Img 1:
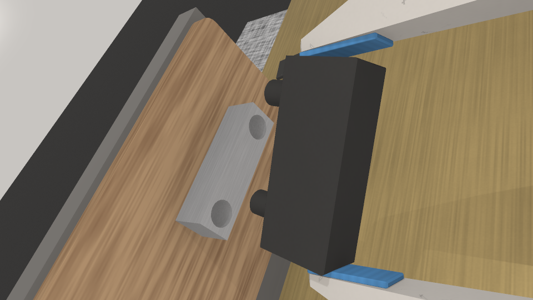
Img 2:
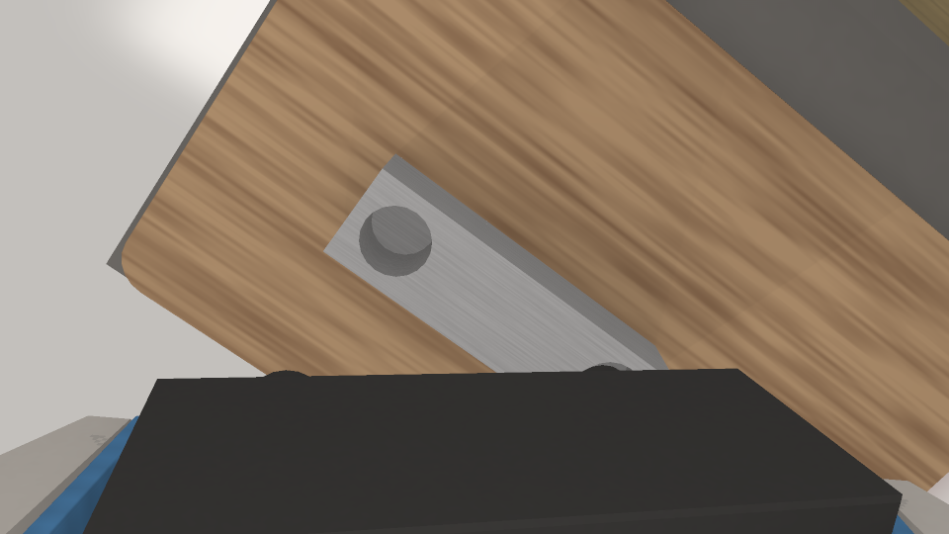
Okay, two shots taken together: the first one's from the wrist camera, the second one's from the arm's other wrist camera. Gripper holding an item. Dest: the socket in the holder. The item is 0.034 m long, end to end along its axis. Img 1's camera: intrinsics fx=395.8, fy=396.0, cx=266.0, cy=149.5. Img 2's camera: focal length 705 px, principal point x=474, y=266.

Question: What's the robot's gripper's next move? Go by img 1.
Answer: Swing the item's back end 13° toward the top of the picture, pivoting on its leading end. Turn it 32° clockwise, as seen from its back end. Move the item 7 mm toward the bottom of the picture and 4 mm to the far side. Then guide it straight in.
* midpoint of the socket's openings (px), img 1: x=240, y=168
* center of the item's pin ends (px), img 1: x=264, y=147
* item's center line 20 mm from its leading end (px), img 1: x=313, y=159
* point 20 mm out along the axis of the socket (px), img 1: x=282, y=167
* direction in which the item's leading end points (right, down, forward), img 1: [-0.73, -0.18, 0.66]
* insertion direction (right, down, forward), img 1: [-0.74, 0.05, 0.67]
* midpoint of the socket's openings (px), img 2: x=505, y=320
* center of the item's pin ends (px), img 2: x=448, y=398
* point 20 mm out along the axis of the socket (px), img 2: x=510, y=387
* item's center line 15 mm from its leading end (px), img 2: x=475, y=471
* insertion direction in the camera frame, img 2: [0.01, -0.29, 0.96]
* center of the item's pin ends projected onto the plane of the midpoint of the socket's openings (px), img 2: x=454, y=344
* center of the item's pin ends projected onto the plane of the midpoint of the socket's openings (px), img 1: x=231, y=150
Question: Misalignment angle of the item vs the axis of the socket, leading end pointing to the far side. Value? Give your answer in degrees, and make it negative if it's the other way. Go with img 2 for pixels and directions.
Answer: 0
